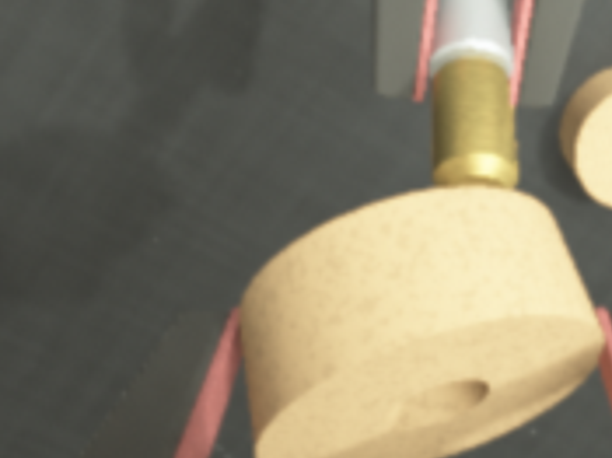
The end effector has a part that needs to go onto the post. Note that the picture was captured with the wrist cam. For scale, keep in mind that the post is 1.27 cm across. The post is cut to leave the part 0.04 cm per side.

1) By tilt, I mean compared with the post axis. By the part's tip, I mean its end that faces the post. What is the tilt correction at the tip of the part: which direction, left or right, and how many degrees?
Right, 16°
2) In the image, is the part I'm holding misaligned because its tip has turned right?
No
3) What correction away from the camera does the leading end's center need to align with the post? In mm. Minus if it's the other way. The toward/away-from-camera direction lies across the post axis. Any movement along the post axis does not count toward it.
-0.9
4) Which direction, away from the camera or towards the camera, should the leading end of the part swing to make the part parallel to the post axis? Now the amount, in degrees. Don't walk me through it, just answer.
away, 1°
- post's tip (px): [475, 190]
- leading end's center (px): [403, 280]
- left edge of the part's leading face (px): [241, 326]
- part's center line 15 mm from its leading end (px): [434, 392]
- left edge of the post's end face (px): [446, 190]
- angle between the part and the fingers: 37°
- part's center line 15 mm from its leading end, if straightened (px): [400, 397]
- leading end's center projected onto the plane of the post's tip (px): [405, 194]
